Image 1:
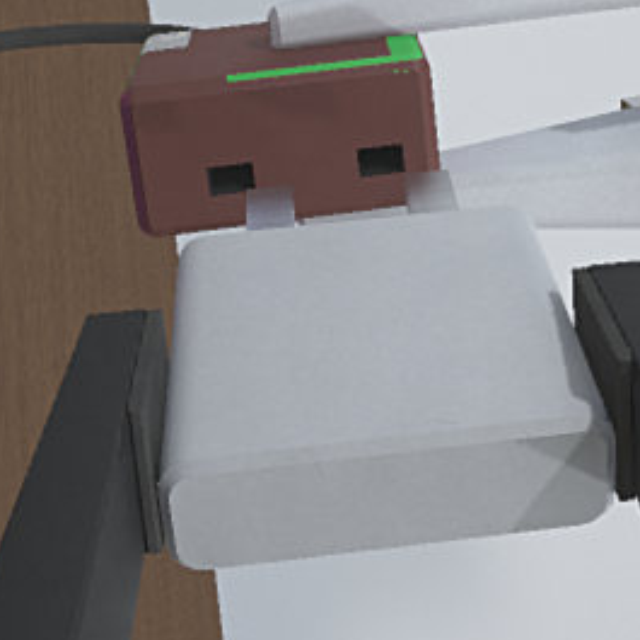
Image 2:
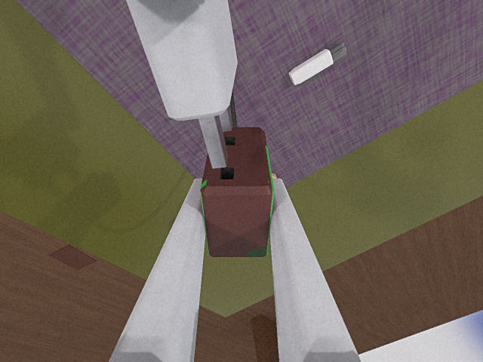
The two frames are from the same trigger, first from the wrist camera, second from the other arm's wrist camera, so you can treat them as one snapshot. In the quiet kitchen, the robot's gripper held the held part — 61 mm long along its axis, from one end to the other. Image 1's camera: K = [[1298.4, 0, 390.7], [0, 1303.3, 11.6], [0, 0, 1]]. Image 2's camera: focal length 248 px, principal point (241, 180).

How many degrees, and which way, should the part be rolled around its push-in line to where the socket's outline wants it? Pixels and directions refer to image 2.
2° counterclockwise.
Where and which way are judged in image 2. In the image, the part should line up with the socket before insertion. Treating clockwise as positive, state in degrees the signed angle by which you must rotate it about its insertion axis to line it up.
-2°
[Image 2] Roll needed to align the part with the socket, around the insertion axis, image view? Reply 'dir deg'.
ccw 2
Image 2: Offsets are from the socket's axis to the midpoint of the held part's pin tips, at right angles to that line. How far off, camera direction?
6 mm too close to the camera.
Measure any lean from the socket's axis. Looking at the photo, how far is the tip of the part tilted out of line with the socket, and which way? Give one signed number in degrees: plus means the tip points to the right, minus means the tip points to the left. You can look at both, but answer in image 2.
9°
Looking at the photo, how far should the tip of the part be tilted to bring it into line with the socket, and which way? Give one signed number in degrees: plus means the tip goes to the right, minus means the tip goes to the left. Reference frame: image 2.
-9°
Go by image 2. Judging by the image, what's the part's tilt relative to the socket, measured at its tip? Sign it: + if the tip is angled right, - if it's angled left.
9°
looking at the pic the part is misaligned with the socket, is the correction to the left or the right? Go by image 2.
to the right
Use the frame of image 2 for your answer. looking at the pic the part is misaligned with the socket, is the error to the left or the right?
to the left
